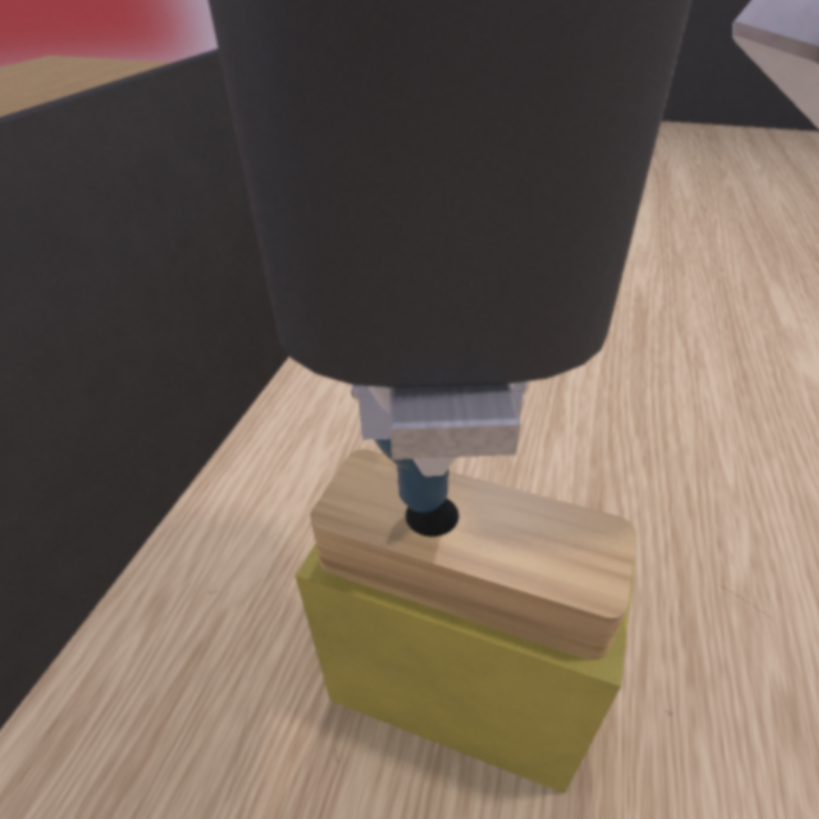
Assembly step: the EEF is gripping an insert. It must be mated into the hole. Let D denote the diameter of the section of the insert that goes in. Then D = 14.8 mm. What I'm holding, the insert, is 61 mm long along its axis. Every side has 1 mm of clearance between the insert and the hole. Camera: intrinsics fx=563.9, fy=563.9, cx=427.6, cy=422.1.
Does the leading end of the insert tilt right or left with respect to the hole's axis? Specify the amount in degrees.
0 degrees

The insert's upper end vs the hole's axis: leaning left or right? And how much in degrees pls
0 degrees
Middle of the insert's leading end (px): (423, 497)
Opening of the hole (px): (432, 515)
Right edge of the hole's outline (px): (459, 515)
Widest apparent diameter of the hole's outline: 54 px
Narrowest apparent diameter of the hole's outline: 43 px
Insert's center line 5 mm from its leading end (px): (423, 486)
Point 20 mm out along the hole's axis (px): (432, 469)
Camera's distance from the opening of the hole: 17.5 cm
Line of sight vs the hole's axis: 39 degrees
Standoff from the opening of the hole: 7 mm
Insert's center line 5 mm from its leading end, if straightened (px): (423, 486)
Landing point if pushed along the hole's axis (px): (423, 512)
